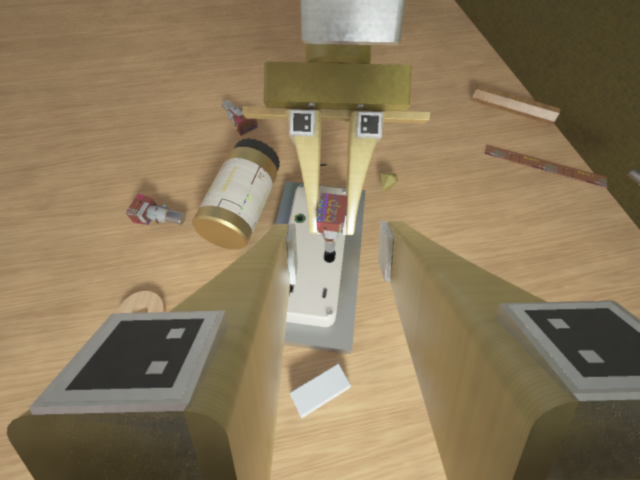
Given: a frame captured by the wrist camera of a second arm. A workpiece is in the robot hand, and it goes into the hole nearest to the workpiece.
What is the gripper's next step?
It's lined up and straight, so guide it straight in.

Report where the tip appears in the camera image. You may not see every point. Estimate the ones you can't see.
[330, 245]

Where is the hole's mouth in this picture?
[329, 255]

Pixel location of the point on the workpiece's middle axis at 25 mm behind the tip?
[331, 229]

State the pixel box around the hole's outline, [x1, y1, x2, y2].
[323, 248, 335, 262]

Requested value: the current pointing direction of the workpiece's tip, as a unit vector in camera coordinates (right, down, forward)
[0.00, 0.51, 0.86]

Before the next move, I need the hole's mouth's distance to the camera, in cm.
29.3 cm

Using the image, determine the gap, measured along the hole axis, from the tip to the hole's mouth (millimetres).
16.6 mm

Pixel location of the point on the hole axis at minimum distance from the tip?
[330, 245]

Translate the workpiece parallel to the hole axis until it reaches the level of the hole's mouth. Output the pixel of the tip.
[329, 255]

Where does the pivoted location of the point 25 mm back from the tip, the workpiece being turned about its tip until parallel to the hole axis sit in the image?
[331, 229]
